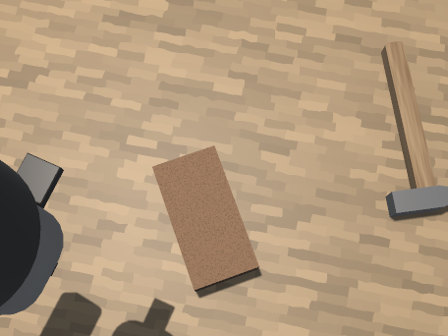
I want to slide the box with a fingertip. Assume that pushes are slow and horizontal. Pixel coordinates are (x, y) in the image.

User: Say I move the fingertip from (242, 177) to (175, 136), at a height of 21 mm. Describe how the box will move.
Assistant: It slides, and turns counterclockwise by about 15° (seen from above).
